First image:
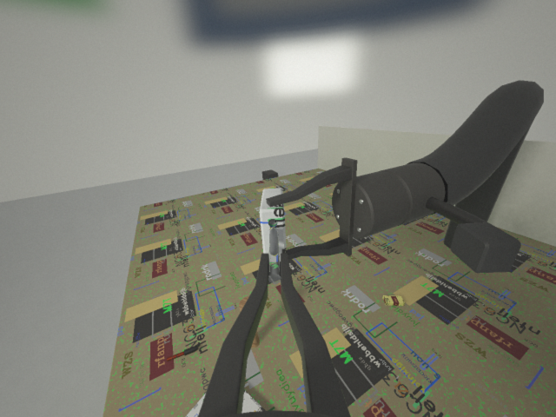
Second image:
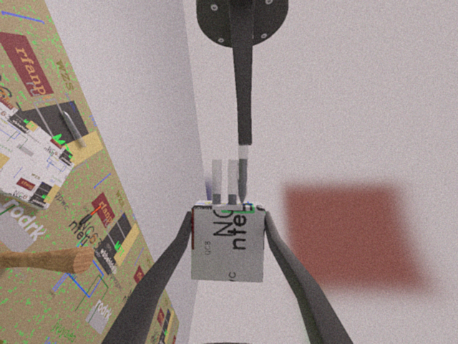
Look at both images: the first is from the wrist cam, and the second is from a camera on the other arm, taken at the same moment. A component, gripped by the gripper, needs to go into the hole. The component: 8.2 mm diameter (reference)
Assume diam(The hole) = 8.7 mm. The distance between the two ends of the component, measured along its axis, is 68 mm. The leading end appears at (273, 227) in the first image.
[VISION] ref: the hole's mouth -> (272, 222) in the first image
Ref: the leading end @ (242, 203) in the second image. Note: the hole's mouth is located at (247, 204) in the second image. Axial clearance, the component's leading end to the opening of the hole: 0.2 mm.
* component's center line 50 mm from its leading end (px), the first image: (274, 261)
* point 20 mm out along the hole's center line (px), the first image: (272, 234)
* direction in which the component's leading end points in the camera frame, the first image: [-0.03, -0.40, 0.92]
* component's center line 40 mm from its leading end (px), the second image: (243, 156)
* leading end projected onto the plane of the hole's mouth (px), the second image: (242, 204)
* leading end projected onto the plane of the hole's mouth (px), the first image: (273, 227)
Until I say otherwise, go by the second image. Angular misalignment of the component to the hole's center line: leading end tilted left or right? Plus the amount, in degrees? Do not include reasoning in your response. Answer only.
left, 0.1°
